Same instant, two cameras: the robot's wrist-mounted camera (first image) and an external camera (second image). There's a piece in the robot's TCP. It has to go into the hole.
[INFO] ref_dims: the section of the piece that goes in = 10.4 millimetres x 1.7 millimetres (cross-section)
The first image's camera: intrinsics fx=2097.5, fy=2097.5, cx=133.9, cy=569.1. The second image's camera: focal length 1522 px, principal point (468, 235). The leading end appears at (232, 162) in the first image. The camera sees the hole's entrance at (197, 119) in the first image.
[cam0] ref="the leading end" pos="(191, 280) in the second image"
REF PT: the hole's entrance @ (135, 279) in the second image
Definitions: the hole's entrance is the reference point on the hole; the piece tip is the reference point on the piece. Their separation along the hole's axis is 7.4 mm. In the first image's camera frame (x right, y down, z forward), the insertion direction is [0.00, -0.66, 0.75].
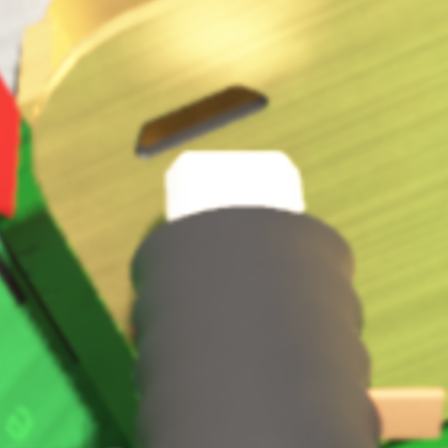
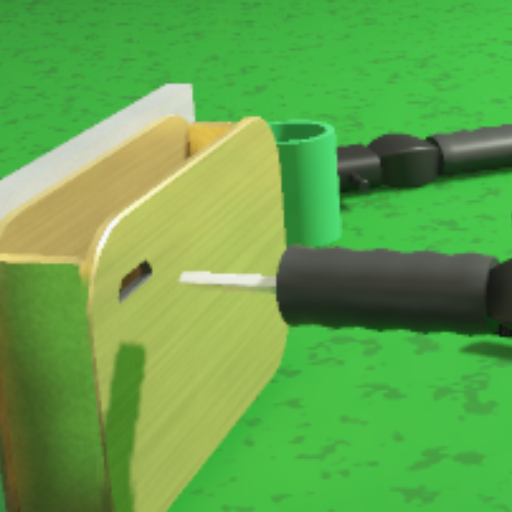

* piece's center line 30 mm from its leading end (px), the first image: (253, 392)
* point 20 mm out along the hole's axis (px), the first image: (203, 253)
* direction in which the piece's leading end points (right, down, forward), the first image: [-0.02, -0.67, 0.74]
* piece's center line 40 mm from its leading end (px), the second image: (466, 294)
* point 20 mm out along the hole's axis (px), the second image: (269, 284)
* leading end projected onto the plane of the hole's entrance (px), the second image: (142, 278)
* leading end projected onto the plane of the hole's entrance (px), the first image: (228, 115)
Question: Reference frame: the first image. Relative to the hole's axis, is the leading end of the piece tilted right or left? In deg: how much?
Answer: left, 1°
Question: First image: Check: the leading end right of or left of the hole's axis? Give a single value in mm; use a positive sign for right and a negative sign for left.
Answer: 2.6
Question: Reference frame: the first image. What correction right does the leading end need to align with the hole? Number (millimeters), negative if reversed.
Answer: -2.6
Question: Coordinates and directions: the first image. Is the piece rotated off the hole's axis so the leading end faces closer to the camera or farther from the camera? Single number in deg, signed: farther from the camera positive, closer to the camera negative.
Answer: -1
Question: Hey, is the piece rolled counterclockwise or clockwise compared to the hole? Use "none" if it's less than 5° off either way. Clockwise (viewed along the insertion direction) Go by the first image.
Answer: clockwise
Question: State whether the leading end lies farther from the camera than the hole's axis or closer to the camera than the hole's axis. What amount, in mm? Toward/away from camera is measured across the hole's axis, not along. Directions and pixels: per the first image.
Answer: closer, 0.2 mm
